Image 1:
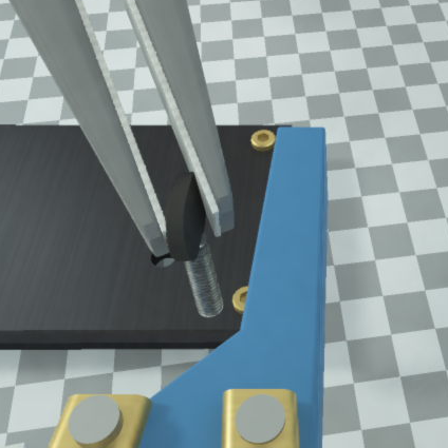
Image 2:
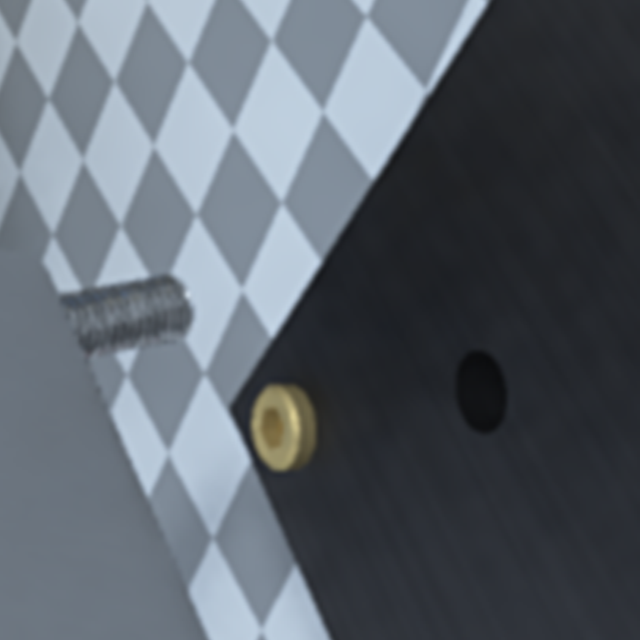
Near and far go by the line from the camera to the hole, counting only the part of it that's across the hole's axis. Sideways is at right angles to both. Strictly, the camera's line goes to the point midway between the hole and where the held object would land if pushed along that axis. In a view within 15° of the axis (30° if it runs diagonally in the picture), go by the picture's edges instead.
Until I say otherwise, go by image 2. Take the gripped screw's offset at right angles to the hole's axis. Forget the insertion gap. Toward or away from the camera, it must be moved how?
Toward the camera

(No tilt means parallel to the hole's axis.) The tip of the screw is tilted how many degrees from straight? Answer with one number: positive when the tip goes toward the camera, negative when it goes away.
-9°

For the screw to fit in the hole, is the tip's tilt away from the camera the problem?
Yes

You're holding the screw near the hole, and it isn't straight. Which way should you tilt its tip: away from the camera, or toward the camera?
toward

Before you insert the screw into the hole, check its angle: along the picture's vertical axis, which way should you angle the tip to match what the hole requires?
Down

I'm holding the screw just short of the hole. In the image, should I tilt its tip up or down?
Down

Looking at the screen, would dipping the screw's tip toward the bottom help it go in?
Yes

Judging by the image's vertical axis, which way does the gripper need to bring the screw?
Down

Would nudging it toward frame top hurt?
Yes

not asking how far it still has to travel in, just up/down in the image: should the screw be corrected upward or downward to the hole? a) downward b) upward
a
